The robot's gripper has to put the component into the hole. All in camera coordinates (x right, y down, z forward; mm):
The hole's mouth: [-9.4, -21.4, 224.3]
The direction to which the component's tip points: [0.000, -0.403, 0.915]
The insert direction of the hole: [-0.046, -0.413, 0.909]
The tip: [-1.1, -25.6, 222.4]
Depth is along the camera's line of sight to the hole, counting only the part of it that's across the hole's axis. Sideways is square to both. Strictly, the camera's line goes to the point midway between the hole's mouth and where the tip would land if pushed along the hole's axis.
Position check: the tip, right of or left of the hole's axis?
right
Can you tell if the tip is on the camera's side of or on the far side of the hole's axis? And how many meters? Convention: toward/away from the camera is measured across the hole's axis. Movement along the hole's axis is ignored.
camera's side, 0.0041 m
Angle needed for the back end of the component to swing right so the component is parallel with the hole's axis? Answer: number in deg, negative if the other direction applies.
3
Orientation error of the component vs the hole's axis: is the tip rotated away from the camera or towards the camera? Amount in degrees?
away, 1 deg
